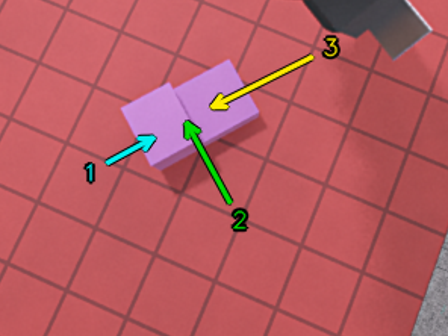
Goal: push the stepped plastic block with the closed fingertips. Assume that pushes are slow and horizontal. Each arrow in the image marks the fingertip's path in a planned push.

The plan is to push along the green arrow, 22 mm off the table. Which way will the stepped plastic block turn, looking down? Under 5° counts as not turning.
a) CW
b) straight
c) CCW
b
